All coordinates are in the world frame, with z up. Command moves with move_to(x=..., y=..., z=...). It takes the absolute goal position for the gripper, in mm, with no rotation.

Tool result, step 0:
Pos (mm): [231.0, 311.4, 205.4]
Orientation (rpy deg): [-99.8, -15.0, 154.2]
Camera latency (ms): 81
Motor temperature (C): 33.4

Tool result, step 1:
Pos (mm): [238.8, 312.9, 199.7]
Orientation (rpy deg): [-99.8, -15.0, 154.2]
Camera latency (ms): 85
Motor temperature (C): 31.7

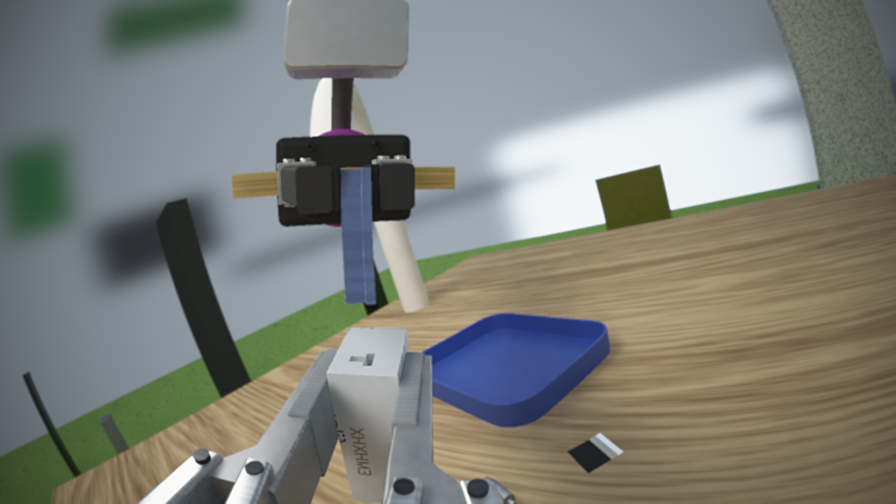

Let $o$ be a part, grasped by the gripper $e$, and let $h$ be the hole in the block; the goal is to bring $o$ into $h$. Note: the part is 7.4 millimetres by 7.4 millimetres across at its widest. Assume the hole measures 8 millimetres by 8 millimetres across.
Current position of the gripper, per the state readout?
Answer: [238.8, 312.9, 199.7]
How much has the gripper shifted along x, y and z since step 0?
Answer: [7.8, 1.5, -5.7]
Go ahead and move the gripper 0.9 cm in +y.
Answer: move_to(x=238.8, y=321.9, z=199.7)
